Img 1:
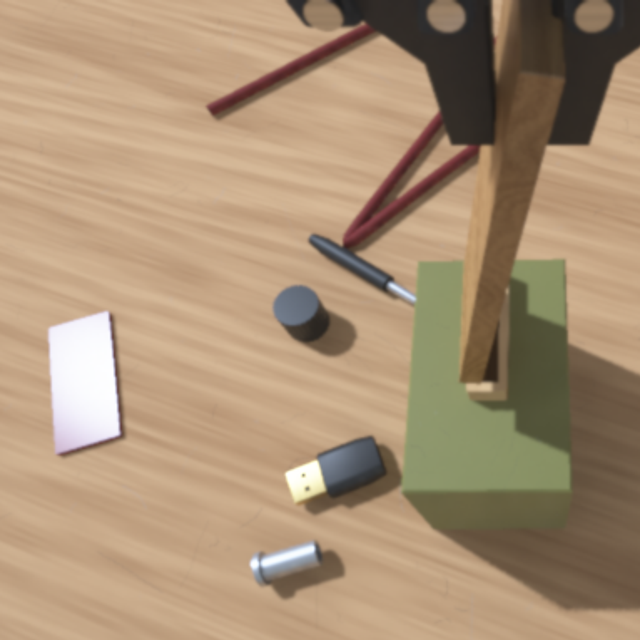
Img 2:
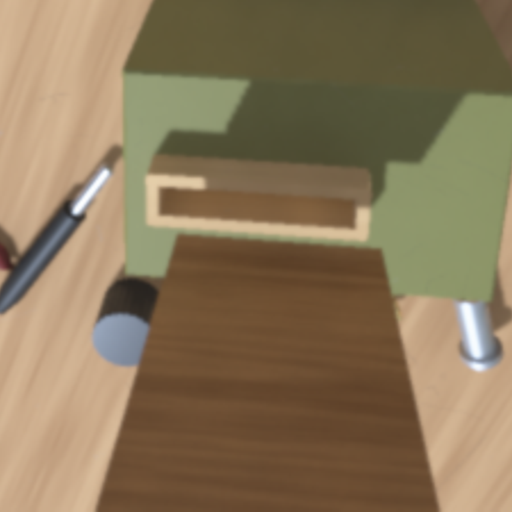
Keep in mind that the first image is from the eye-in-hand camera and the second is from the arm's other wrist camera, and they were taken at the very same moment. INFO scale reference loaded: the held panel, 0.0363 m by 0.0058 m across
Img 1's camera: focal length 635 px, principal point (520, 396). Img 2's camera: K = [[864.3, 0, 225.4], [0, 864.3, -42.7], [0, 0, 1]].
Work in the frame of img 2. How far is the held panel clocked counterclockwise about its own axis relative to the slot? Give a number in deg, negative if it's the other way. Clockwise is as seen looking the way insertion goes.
0
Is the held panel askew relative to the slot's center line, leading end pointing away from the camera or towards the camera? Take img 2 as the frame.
away
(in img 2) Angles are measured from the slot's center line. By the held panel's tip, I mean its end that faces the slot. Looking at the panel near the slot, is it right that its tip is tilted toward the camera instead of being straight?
No
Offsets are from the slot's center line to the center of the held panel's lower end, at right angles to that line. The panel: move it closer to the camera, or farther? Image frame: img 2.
Closer
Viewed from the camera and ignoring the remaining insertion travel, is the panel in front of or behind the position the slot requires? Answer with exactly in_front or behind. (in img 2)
behind
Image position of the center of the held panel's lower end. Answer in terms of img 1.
(471, 322)
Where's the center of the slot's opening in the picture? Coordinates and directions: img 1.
(487, 323)
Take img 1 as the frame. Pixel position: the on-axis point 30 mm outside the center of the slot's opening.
(478, 265)
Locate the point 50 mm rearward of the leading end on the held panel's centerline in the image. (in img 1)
(495, 204)
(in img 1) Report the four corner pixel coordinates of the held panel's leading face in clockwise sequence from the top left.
(463, 265), (483, 267), (480, 384), (458, 383)
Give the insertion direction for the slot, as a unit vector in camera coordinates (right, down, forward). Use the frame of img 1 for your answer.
[0.03, 0.37, 0.93]
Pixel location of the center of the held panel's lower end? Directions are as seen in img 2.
(277, 255)
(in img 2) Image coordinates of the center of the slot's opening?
(257, 207)
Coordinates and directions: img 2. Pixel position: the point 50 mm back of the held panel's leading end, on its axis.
(271, 449)
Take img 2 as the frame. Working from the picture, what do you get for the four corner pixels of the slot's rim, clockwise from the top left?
(158, 185), (358, 199), (355, 229), (158, 215)
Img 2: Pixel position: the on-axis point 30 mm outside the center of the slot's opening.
(248, 323)
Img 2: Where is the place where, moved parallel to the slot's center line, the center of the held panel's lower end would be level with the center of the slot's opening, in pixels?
(279, 225)
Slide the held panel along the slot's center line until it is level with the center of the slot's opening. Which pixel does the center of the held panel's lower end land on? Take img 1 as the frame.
(474, 337)
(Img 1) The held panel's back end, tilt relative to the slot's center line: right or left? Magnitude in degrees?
right, 11°
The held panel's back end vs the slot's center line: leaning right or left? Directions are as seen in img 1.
right
